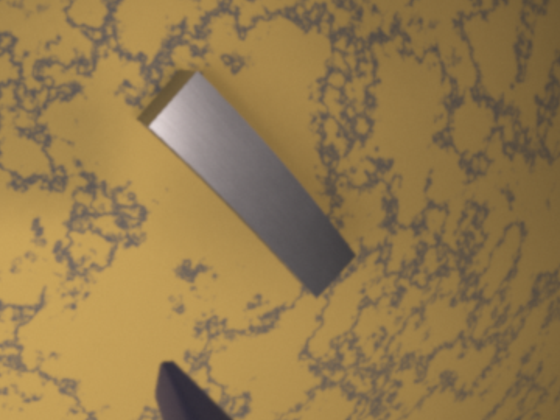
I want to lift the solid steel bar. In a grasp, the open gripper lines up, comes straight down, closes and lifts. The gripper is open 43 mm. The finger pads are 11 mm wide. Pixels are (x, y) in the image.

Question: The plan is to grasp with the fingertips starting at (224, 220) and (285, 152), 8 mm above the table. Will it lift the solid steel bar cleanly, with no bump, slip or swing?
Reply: Yes
